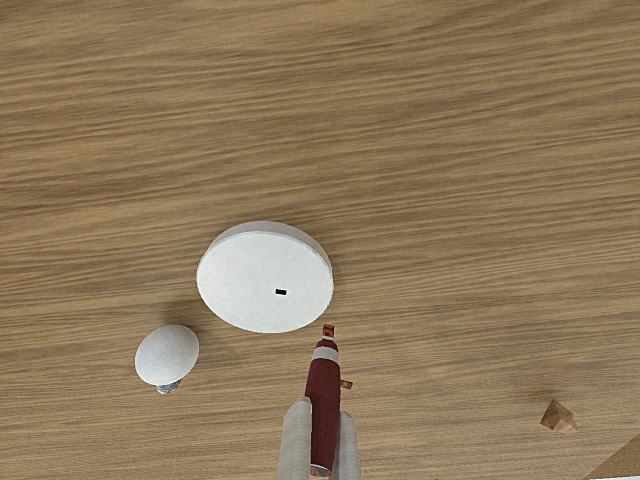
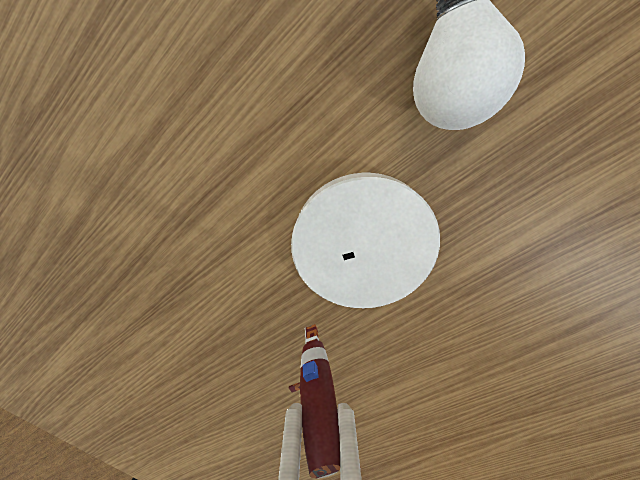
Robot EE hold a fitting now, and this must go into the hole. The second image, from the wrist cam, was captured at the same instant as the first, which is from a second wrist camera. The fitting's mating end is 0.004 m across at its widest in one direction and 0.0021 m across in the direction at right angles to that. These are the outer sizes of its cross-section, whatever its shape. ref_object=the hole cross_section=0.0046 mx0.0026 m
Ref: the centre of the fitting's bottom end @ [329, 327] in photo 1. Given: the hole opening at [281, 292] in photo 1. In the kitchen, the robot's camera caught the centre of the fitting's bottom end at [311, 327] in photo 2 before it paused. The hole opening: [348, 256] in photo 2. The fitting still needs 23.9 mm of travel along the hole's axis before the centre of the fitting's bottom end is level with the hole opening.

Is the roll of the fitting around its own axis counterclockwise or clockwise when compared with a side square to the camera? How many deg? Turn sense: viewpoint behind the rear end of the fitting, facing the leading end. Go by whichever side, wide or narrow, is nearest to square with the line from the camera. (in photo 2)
Unclear from this view: probably between 9° counterclockwise and 36° counterclockwise. A closer look or another angle would help.

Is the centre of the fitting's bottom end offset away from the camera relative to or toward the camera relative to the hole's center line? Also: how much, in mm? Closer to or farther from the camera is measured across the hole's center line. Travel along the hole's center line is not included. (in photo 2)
16.0 mm away

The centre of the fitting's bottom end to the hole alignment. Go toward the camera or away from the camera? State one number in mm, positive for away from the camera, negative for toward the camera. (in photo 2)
-16.0

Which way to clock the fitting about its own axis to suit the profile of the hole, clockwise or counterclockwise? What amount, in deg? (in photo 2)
Can't tell exactly from this view: somewhere between 8° clockwise and 20° counterclockwise. I'd look again from closer, or from another side.

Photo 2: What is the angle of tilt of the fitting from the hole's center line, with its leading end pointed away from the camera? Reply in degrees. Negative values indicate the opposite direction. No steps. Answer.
-1

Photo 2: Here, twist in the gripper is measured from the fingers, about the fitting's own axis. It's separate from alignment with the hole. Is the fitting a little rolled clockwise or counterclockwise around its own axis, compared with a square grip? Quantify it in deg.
Unclear from this view: probably between 3° clockwise and 24° counterclockwise. I'd look again from closer, or from another side.

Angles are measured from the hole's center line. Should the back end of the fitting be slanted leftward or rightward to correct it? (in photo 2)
It should be slanted leftward.

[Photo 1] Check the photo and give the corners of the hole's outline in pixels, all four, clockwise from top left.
[276, 289], [286, 290], [285, 295], [275, 293]

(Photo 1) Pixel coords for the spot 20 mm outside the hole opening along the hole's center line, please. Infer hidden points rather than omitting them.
[275, 330]

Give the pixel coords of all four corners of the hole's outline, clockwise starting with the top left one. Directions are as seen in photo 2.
[342, 254], [353, 251], [354, 257], [344, 260]

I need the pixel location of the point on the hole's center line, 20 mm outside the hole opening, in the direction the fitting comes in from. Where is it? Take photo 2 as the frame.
[351, 285]

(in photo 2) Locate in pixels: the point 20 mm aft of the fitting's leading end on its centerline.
[316, 383]

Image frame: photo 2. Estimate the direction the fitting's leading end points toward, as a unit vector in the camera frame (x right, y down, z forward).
[-0.11, -0.42, 0.90]

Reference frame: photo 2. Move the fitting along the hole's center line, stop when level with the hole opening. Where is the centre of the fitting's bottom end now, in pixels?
[316, 286]

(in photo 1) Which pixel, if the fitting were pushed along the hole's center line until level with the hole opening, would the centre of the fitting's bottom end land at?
[325, 280]

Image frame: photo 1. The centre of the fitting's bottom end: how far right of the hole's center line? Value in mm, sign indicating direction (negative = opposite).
+19.5

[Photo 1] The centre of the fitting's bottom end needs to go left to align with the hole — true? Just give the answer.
yes
